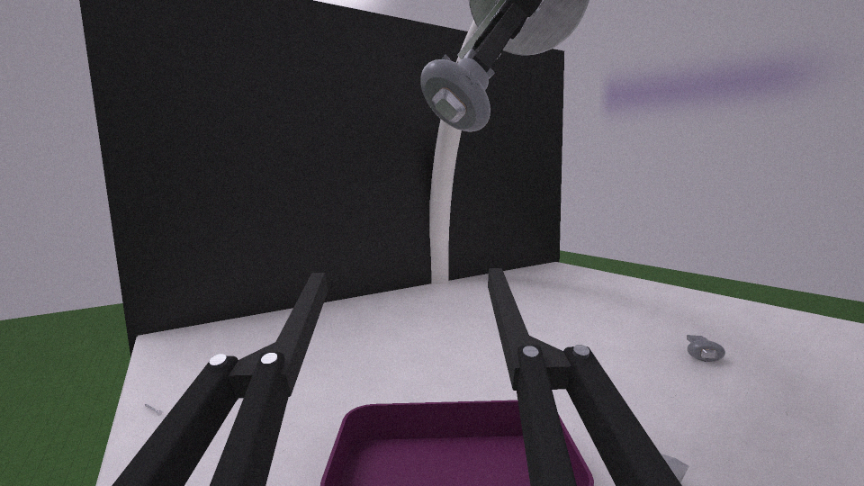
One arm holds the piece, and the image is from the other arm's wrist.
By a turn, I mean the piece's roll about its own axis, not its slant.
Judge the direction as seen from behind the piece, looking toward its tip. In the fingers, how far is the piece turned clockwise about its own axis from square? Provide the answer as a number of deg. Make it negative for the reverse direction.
-3
